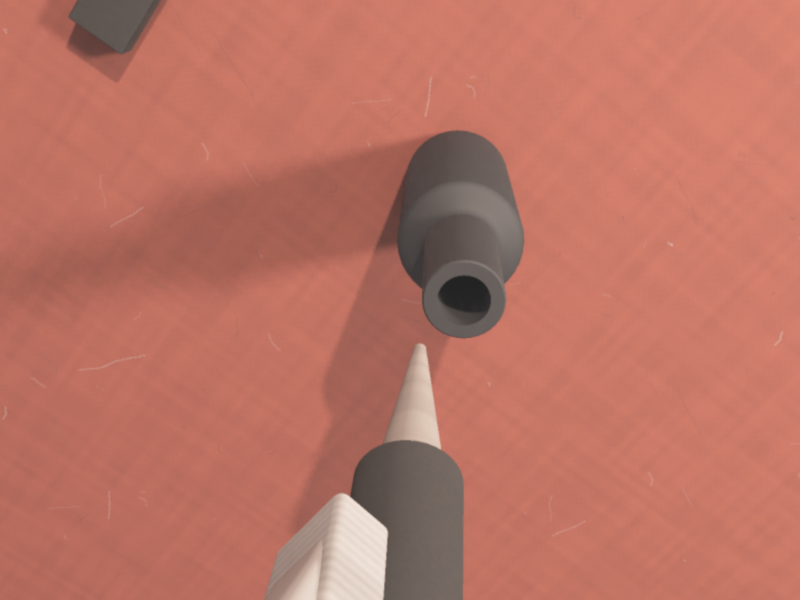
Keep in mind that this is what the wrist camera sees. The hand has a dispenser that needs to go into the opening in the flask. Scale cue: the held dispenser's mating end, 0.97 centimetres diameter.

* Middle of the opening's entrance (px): (464, 300)
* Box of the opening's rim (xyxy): [436, 275, 491, 325]
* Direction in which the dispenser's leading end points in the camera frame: [0.06, -0.49, 0.87]
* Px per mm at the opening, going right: 4.9
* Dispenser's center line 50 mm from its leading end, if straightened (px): (410, 535)
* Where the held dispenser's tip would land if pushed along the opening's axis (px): (424, 261)
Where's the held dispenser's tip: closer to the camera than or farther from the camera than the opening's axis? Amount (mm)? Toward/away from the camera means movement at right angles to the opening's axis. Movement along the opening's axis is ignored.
Closer, 8.5 mm
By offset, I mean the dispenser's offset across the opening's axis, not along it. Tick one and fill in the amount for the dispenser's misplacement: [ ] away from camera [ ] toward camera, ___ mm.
Toward camera, 8.5 mm
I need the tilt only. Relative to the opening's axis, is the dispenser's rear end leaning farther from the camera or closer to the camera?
Farther
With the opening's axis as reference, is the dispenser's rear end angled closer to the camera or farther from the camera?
Farther
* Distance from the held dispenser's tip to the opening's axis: 11.7 mm
